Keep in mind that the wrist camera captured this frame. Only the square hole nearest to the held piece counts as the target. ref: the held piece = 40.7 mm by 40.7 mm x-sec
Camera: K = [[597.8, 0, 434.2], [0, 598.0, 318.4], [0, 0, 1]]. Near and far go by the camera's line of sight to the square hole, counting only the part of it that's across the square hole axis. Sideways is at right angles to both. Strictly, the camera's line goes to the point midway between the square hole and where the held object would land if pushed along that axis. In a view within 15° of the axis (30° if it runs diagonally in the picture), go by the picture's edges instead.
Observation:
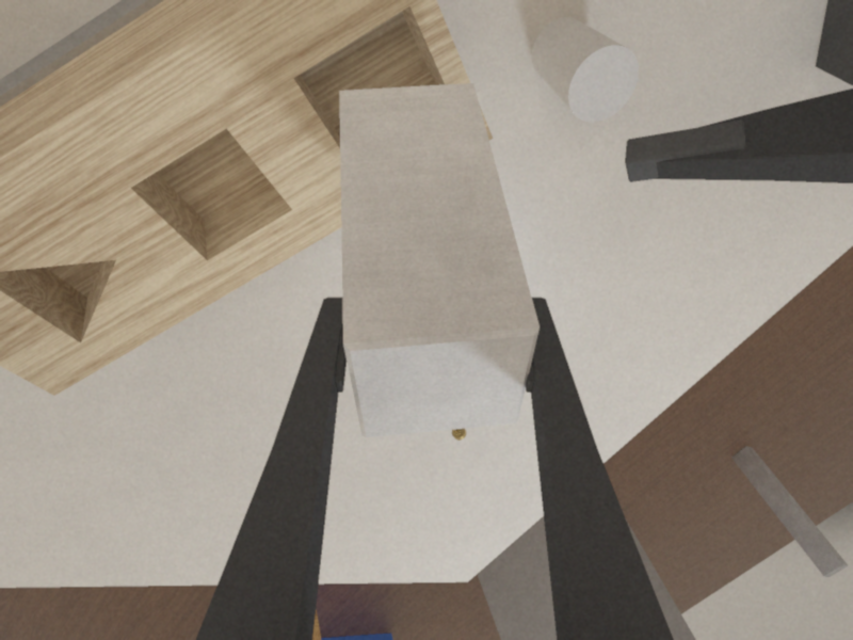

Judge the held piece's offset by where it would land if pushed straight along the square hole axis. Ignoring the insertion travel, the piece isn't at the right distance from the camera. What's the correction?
Bring it closer to the camera.
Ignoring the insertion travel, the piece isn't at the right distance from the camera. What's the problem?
It's too far from the camera.
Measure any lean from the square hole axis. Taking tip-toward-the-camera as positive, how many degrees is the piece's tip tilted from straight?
2 degrees
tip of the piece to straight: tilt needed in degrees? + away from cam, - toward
+2°
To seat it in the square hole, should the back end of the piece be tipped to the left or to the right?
right
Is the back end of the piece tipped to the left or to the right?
left
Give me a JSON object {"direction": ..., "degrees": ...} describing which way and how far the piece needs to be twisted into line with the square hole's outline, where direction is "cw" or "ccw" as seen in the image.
{"direction": "ccw", "degrees": 23}
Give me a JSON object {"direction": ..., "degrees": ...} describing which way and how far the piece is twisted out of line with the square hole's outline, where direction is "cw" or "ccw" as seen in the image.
{"direction": "cw", "degrees": 23}
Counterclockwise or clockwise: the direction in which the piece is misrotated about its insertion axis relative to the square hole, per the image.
clockwise
